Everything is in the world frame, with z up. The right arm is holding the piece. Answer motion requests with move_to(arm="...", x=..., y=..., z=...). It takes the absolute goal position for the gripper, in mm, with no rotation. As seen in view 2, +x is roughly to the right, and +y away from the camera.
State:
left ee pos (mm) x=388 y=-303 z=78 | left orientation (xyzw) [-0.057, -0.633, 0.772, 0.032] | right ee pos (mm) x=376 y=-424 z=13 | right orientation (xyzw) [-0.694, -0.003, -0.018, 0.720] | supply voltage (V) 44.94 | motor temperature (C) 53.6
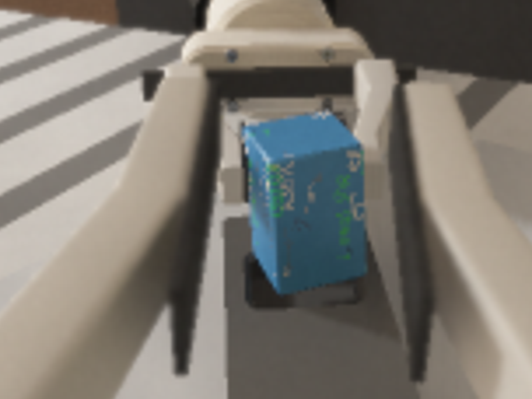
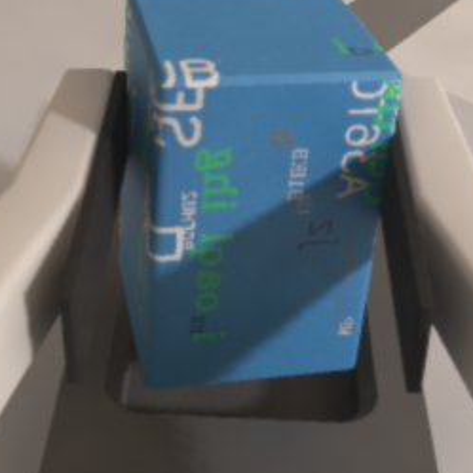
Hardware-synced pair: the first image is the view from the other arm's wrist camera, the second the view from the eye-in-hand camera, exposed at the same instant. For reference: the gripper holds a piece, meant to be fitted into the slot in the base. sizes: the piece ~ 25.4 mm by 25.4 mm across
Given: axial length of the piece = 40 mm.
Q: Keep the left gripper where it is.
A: move_to(arm="left", x=388, y=-303, z=78)
